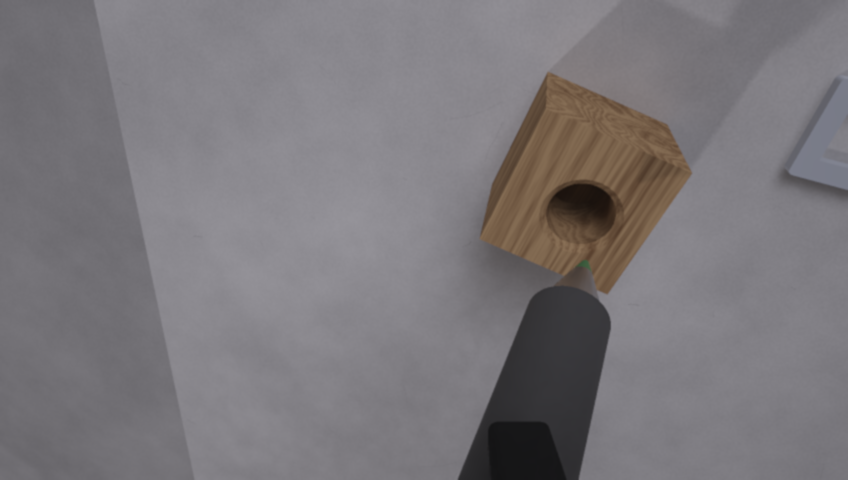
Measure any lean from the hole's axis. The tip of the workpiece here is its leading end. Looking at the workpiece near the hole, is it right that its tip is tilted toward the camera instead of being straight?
Yes
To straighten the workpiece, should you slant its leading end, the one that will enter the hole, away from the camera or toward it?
away
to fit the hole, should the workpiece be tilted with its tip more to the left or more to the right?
left
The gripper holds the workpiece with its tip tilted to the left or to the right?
The tip is tilted to the right.
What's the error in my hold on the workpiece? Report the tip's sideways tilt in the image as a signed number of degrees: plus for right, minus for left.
12.0°
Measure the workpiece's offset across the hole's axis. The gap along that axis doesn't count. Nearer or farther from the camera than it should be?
farther
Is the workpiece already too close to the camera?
No
